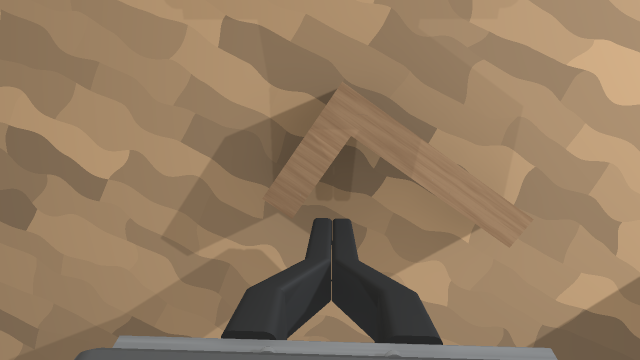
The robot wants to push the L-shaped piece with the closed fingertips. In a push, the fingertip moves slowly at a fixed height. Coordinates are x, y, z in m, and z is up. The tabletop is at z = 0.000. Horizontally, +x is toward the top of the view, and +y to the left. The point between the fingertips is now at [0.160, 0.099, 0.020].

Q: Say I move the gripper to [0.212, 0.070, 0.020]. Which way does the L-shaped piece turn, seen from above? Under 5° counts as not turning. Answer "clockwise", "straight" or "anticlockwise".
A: clockwise
